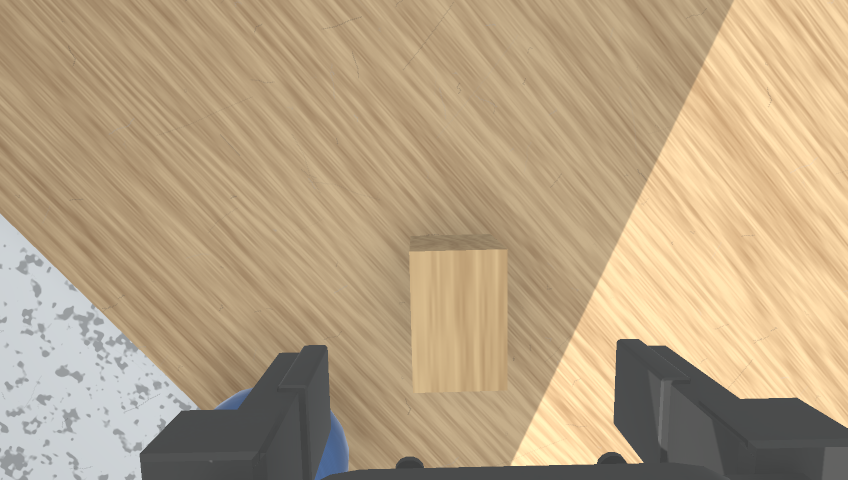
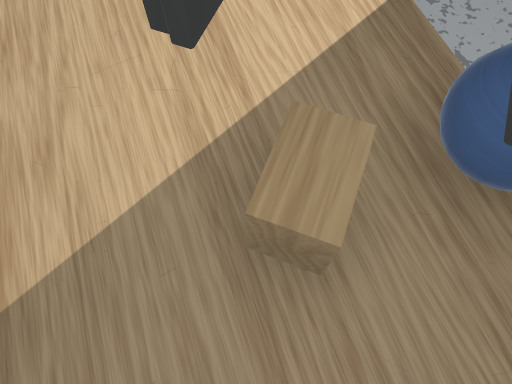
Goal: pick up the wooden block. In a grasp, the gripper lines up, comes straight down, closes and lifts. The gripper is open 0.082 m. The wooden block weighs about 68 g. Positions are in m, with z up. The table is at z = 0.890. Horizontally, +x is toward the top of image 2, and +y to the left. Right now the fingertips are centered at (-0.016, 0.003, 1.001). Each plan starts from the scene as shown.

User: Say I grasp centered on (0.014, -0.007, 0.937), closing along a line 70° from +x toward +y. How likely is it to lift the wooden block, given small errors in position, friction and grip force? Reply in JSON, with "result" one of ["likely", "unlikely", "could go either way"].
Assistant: {"result": "could go either way"}

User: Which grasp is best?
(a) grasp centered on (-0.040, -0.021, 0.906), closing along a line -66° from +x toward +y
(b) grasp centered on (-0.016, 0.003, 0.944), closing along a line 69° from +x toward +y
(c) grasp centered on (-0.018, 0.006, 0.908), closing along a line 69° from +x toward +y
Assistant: (c)

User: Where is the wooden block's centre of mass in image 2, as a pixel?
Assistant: (307, 191)

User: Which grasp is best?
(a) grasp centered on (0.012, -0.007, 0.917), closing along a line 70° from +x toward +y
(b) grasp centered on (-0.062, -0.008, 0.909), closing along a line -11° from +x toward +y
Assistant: (a)

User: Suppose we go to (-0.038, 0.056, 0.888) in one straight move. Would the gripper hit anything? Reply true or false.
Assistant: true

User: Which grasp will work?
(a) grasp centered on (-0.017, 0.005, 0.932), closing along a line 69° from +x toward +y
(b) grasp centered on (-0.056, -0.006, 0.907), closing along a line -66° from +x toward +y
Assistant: (a)

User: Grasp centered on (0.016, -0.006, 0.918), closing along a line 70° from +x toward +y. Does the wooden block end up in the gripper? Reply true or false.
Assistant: true

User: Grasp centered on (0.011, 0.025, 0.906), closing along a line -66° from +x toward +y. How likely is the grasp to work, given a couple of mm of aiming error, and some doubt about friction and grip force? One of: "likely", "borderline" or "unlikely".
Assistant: unlikely

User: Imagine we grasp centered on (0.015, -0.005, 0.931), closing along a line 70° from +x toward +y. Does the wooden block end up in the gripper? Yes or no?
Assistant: Yes

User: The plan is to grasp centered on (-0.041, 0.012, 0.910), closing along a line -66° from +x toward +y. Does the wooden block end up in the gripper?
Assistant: No
